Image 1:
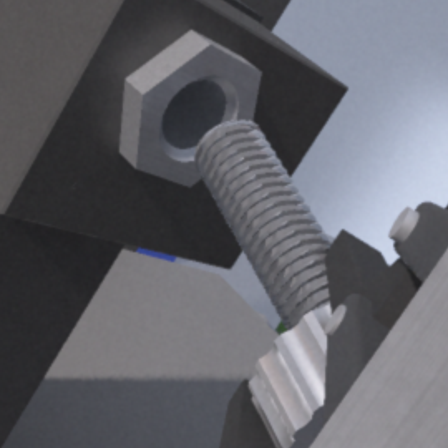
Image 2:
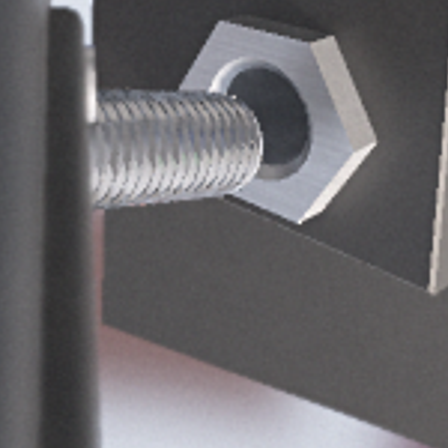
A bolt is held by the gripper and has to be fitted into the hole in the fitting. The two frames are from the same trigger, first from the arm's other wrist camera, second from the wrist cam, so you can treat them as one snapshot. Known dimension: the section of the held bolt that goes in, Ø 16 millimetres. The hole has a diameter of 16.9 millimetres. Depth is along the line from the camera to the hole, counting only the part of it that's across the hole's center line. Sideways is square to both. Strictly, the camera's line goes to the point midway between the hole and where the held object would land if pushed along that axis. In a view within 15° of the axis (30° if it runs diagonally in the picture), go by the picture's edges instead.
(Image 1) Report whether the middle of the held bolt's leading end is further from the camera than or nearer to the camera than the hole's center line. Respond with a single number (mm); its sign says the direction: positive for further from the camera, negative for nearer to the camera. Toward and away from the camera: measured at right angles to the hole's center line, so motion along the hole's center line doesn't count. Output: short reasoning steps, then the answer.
Image 1: leading end at (227, 146), hole at (199, 119)
Image 2: leading end at (220, 142), hole at (257, 118)
Let g be the gap along the axis, d the offset away from image 1's camera, and s the offset downward in image 1
s ≈ 0.5 mm
In image 1 it looks 7.8 mm out along the axis: 0.73 g + 0.68 d = 7.8
In image 2 it looks 1.3 mm across the axis (down is positive): -0.71 d - 0.7 s = 1.3
Solving: g = 12.8 mm, d = -2.3 mm
Answer: -2.3
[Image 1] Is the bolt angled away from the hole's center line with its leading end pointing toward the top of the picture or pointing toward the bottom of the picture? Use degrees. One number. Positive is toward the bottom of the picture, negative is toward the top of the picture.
-15
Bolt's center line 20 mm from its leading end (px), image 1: (267, 215)
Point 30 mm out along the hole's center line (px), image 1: (283, 192)
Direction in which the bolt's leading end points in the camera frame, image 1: [-0.43, -0.76, 0.49]
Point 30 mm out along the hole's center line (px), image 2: (134, 166)
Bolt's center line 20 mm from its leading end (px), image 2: (141, 145)
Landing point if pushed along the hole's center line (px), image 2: (269, 123)
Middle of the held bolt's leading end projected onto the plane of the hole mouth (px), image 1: (192, 116)
